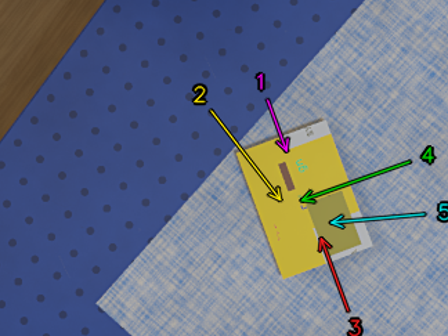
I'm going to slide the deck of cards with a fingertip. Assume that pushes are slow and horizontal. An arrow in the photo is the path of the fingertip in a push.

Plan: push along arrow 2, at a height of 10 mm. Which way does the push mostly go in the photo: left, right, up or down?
down

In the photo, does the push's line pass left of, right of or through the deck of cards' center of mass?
Left of it

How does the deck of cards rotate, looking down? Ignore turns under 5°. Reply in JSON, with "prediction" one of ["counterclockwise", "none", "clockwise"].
{"prediction": "counterclockwise"}
